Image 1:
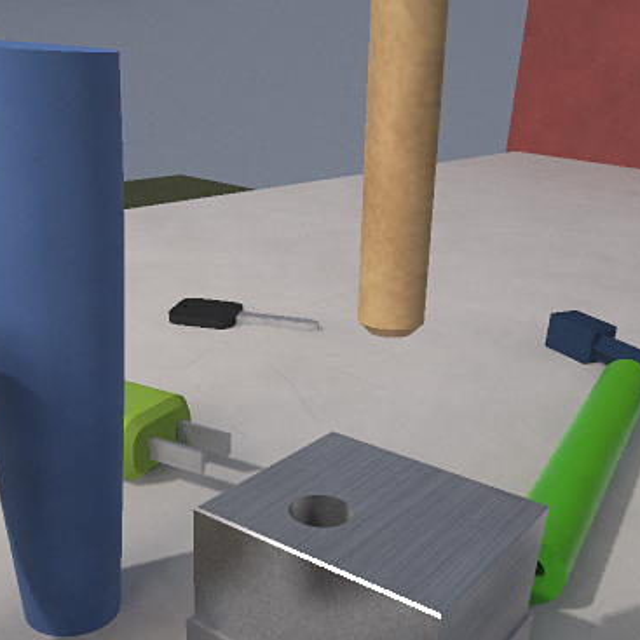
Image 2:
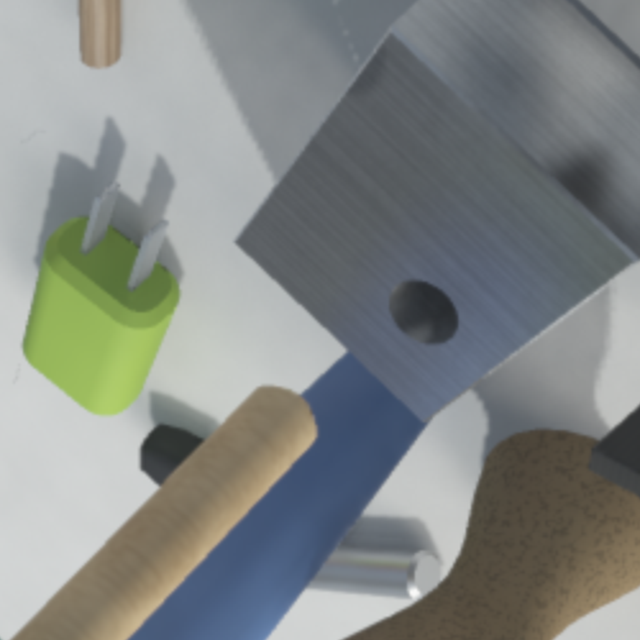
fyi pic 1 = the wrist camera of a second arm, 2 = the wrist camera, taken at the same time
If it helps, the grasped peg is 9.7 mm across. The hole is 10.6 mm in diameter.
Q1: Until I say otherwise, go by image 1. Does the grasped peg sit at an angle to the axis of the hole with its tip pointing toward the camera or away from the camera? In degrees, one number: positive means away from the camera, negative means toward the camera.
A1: -2
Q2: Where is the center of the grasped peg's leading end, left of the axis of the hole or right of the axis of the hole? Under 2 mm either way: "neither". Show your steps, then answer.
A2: Tip at (390, 331), hole at (320, 510)
Gap along the axis ≈ 31.1 mm
Pushed straight in, it lands at (371, 513)
Its miss has a component of 51.2 px right
Scale that way ≈ 6.12 px/mm
Offset = 51.2 / 6.12 = 8.4 mm
Final answer: right
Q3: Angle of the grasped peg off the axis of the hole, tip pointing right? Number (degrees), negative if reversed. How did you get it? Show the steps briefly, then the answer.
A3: Tip at (390, 331)
30 mm back along its center line: (403, 109)
If it were straight, that would be at (412, 110)
The difference has a component of 8.5 px left
At about 7.64 px/mm, that's 8.5 / 7.64 = 1.1 mm
Its back end leans asin(1.1 / 30) = 2° that way, so its tip points right
Final answer: 2
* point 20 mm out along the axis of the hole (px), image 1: (328, 397)
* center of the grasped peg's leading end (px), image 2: (291, 407)
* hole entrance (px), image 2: (423, 312)
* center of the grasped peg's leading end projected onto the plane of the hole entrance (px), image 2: (427, 262)
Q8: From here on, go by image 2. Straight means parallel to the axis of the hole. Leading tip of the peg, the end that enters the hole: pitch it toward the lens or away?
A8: Away
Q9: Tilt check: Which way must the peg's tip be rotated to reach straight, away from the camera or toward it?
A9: The tip must be rotated 3° away from the camera.
